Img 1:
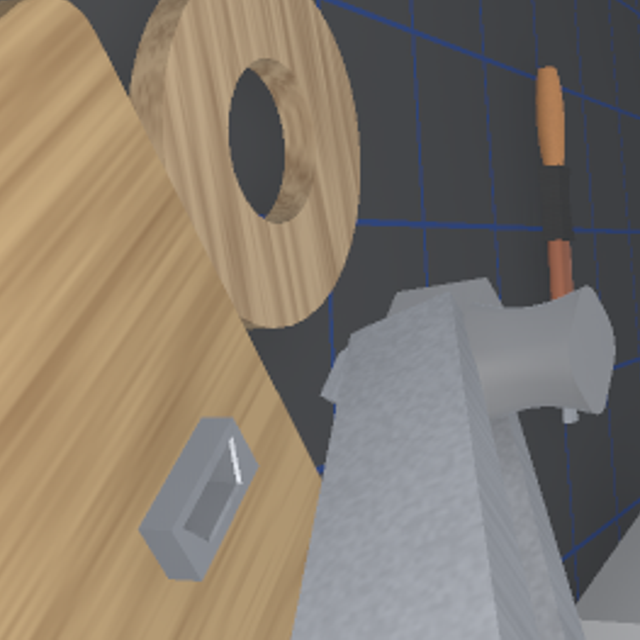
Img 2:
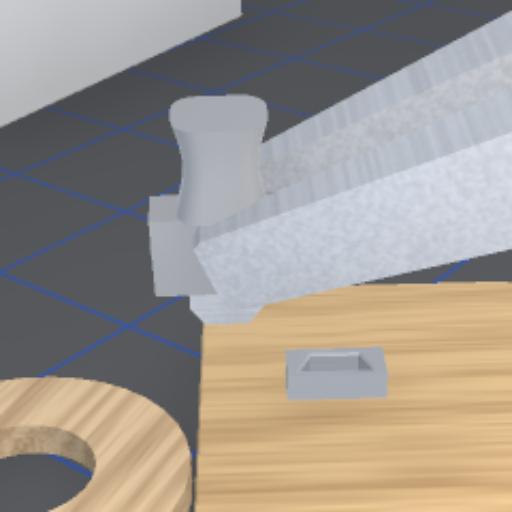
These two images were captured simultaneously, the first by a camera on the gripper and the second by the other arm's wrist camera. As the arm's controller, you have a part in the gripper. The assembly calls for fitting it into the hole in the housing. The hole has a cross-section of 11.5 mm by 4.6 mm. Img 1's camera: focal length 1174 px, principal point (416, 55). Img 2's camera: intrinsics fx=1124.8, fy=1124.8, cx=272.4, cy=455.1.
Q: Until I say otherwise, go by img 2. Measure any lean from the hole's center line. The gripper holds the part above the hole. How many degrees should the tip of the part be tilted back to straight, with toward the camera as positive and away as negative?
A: +8°

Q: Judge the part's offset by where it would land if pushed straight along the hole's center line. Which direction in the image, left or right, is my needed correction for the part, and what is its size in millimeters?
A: Right, 17 mm

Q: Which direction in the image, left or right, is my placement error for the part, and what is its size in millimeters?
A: Left, 17 mm

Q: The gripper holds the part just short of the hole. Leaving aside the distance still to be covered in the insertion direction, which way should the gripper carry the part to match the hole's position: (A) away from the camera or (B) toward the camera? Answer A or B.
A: A

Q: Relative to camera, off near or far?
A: Near
